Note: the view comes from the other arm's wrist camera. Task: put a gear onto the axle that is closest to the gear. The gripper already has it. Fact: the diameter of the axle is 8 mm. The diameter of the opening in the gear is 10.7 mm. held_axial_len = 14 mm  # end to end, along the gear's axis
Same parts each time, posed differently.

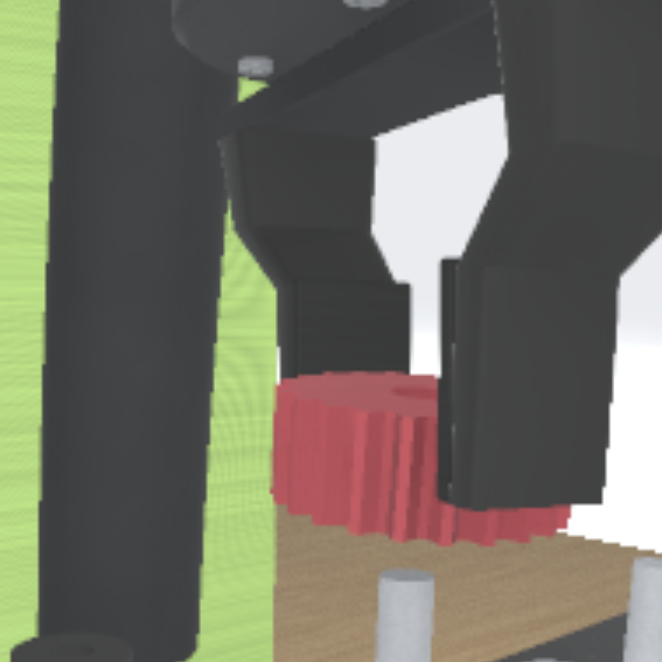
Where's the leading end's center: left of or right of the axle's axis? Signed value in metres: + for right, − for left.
0.0014
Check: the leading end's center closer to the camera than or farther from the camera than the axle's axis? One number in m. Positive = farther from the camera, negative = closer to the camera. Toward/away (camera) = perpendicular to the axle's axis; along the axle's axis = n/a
-0.0082

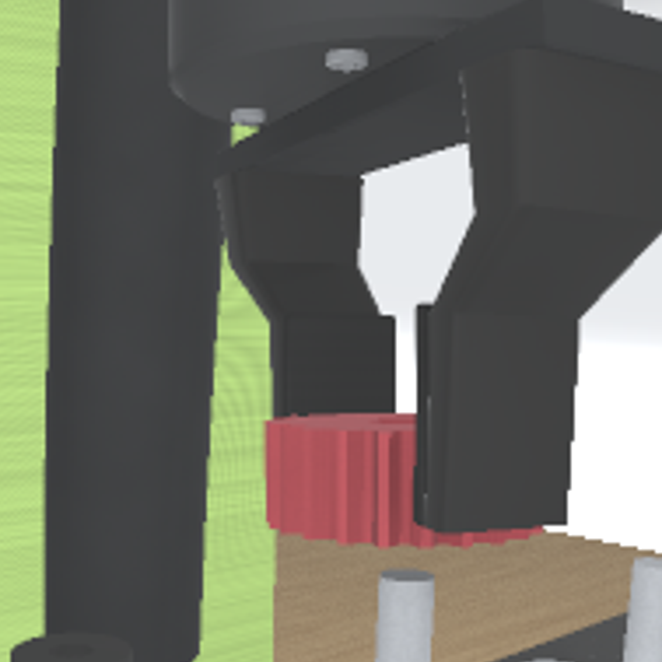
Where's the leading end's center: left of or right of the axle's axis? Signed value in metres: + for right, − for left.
-0.0007
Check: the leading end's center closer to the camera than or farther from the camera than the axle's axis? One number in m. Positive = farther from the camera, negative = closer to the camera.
0.0022

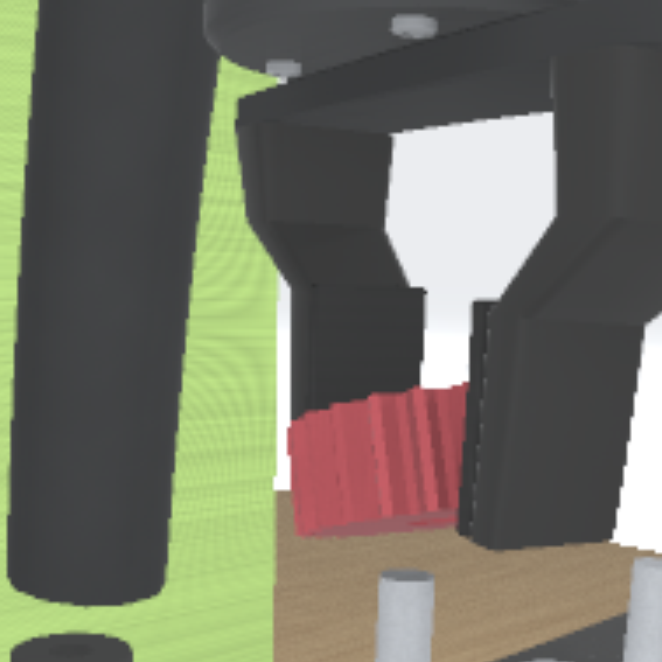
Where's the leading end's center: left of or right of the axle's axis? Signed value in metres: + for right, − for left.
0.0049
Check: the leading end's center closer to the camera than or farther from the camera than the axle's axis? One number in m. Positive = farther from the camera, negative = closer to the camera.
-0.0078

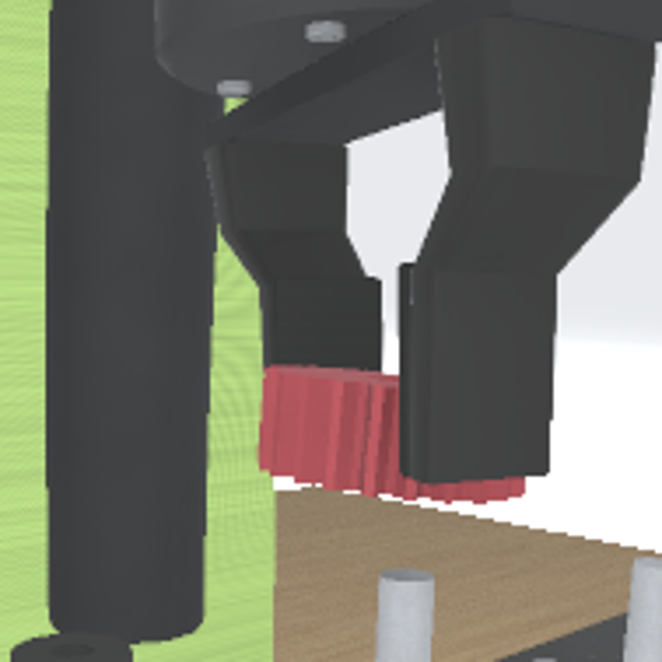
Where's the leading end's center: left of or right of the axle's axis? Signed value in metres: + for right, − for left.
-0.0029
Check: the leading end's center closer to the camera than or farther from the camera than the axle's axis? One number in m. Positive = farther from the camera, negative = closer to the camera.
0.0082

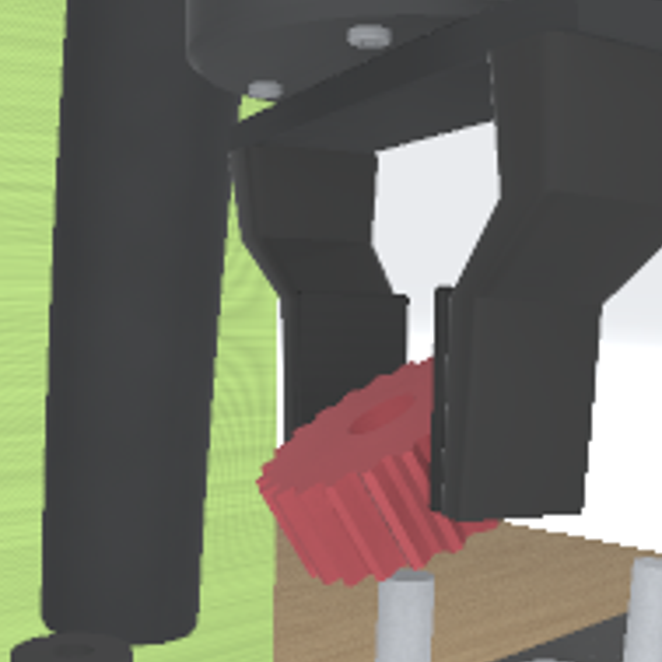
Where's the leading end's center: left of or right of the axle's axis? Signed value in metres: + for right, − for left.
0.0026
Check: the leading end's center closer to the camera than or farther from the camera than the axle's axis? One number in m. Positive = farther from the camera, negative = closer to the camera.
0.0013
